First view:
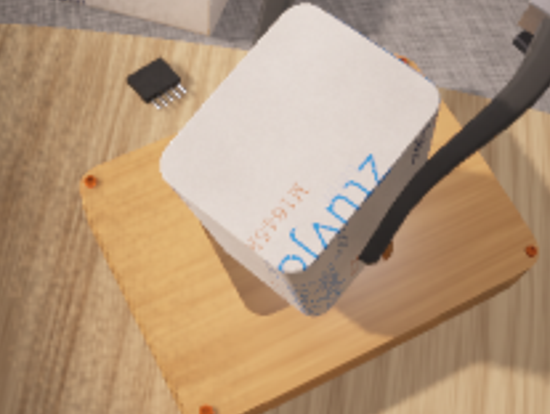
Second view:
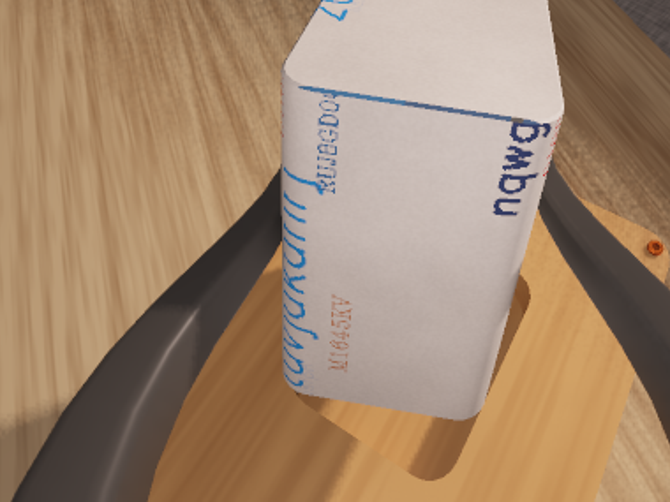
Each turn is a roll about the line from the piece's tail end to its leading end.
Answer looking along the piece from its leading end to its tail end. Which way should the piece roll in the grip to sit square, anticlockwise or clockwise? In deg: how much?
Clockwise, 6 degrees
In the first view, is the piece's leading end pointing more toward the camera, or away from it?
Away
